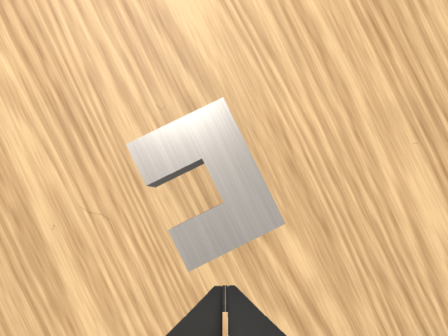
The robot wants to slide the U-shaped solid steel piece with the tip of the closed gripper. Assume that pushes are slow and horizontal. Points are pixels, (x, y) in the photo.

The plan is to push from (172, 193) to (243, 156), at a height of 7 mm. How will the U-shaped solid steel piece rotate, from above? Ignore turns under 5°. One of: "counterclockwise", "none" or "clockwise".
clockwise
